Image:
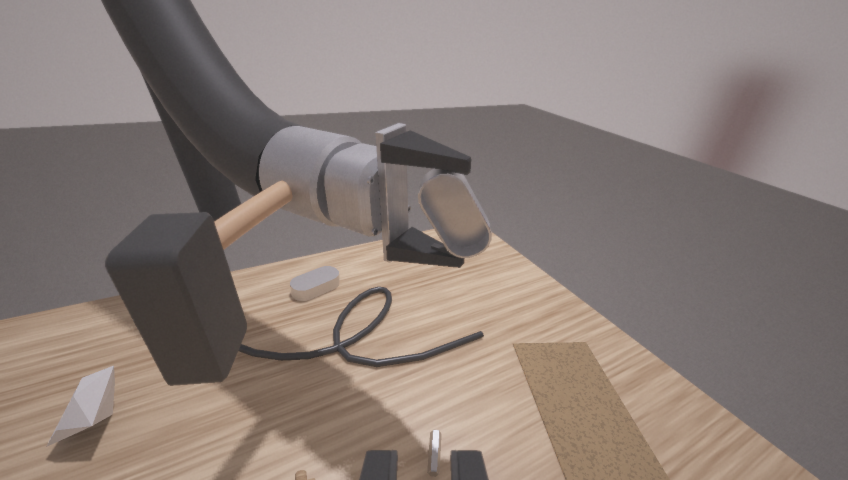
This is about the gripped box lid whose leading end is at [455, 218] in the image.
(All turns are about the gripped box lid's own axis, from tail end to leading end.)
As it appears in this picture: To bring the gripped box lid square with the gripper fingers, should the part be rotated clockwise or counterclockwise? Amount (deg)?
30° clockwise
